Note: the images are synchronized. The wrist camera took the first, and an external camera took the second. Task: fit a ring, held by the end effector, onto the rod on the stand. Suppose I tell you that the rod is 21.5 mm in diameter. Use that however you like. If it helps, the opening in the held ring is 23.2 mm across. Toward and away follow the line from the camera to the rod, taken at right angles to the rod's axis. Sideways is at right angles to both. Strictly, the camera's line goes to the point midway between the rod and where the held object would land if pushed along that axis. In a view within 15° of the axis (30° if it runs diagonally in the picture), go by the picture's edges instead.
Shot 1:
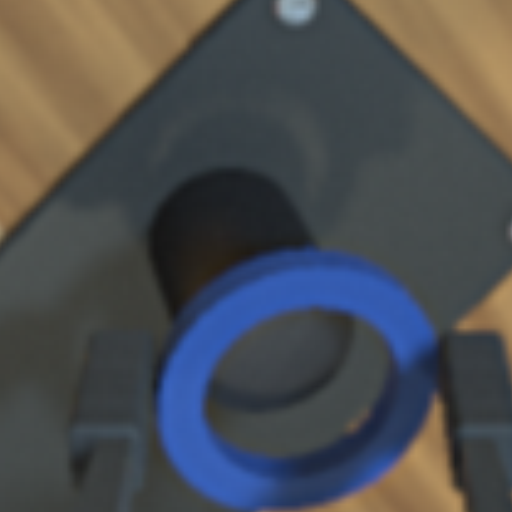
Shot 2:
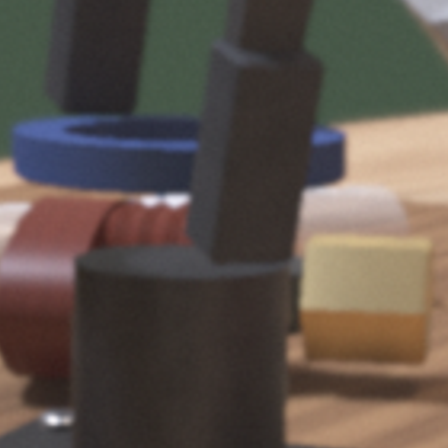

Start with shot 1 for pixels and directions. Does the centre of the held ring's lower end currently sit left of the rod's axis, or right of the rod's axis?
right
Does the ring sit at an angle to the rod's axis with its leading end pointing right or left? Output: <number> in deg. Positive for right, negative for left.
0
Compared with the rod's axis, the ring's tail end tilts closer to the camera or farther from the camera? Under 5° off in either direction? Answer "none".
none
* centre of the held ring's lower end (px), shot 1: [293, 374]
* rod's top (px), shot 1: [270, 338]
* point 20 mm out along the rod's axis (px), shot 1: [312, 432]
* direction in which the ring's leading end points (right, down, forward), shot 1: [-0.25, -0.44, 0.86]
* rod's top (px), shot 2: [181, 260]
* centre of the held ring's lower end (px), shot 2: [179, 175]
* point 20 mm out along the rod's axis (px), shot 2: [184, 58]
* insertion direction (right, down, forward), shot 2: [-0.02, 0.99, 0.10]
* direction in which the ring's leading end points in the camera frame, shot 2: [-0.02, 0.99, 0.10]
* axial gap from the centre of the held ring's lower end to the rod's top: 8 mm
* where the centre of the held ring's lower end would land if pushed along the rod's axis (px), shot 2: [178, 259]
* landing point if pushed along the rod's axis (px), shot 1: [276, 337]
